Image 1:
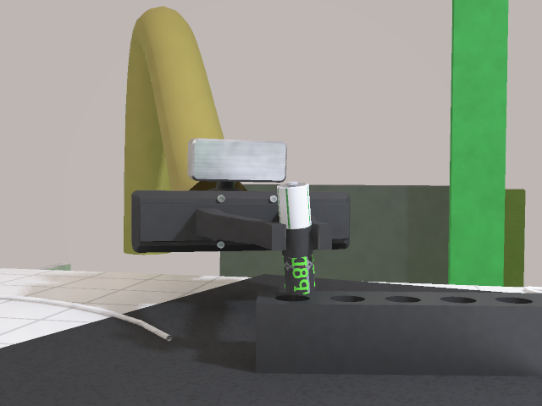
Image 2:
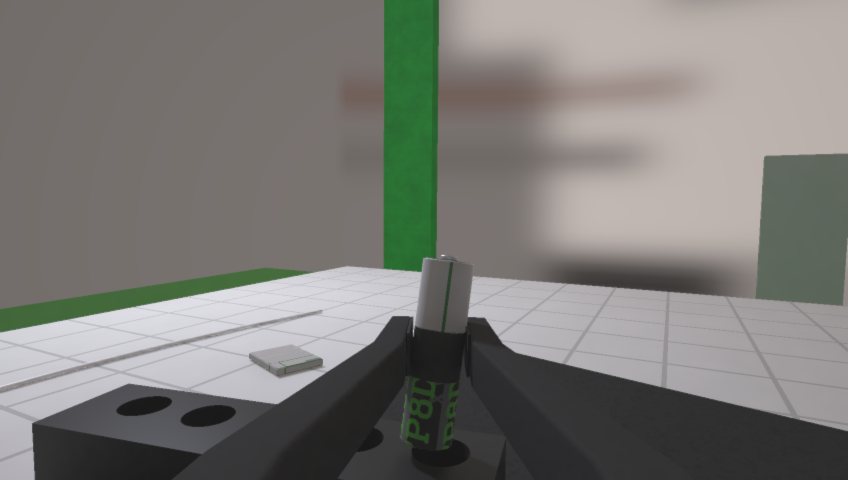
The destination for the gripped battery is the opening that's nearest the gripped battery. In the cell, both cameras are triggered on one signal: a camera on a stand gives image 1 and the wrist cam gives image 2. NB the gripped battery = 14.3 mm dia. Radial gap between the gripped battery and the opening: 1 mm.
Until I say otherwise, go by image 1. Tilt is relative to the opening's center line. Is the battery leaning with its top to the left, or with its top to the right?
Top to the left
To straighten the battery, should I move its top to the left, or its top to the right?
Top to the right
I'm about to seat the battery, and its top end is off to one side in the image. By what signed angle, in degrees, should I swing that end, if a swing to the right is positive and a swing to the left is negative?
4.5°
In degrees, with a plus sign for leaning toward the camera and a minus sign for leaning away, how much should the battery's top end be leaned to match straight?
-8.8°
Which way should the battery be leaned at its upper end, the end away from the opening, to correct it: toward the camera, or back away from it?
Back away from it
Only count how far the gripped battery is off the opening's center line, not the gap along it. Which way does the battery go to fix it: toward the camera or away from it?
Toward the camera, 2.1 mm.
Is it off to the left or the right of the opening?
right
